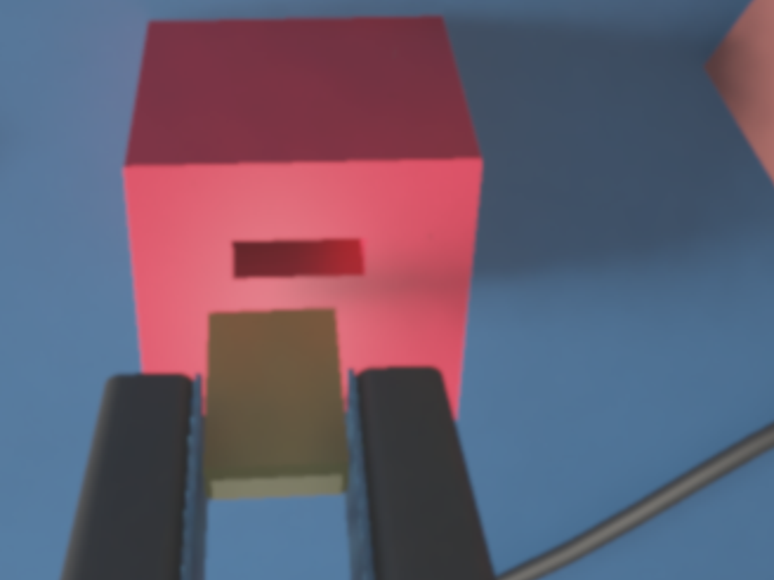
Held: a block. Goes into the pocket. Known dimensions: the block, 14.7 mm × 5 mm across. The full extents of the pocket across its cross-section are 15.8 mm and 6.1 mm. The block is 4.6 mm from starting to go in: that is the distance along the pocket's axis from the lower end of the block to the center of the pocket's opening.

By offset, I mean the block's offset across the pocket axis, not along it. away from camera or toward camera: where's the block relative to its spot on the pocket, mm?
away from camera, 4.8 mm

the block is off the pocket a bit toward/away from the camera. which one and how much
away, 4.8 mm

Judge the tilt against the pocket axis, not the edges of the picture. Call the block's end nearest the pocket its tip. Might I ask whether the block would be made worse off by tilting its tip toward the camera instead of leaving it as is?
Yes

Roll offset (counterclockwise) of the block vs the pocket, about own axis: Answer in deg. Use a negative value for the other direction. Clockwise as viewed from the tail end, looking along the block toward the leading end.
0

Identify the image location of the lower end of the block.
(272, 319)

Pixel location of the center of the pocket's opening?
(299, 258)

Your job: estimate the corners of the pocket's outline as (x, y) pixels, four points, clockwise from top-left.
(231, 240), (366, 237), (365, 275), (233, 279)

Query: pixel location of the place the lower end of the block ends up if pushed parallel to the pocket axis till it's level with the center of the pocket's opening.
(271, 289)

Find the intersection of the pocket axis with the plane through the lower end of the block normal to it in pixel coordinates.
(300, 287)

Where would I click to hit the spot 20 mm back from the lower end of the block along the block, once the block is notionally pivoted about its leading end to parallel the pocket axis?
(274, 475)
